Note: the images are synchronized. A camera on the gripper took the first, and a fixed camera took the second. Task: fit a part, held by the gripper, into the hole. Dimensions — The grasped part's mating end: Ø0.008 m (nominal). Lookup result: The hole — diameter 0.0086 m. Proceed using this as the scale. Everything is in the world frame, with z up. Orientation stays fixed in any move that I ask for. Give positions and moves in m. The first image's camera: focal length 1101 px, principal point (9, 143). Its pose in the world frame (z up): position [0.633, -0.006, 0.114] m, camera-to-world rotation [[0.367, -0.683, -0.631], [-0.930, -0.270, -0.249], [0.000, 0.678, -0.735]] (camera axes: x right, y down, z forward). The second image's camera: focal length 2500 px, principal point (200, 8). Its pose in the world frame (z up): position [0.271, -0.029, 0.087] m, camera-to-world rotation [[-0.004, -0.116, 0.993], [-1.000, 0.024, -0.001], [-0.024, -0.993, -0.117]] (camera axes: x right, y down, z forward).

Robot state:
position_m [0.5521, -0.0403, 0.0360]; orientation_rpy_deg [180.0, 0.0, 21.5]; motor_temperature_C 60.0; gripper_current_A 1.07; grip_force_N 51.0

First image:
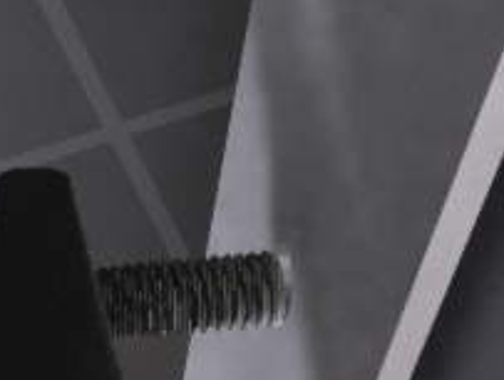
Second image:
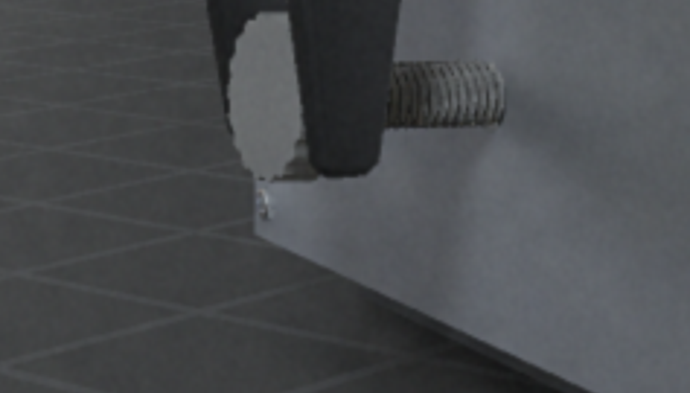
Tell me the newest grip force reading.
51.0 N
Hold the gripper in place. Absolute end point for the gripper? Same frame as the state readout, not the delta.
[0.5521, -0.0403, 0.0360]
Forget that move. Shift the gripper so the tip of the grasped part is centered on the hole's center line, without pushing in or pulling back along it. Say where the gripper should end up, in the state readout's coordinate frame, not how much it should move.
[0.5530, -0.0400, 0.0355]
